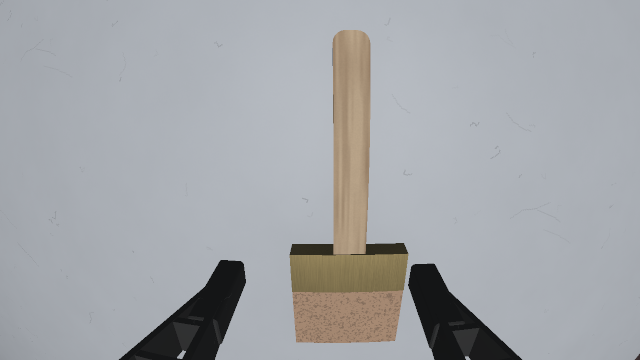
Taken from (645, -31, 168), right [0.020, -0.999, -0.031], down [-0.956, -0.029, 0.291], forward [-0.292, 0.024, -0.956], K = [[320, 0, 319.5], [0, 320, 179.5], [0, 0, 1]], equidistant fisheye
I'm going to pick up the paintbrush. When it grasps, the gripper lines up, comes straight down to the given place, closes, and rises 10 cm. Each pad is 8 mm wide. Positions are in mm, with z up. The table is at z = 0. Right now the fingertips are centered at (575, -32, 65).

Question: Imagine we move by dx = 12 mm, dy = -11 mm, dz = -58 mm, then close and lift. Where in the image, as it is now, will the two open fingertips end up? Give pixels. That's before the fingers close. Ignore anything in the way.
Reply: (288, 195) and (407, 196)

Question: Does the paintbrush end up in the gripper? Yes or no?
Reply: Yes
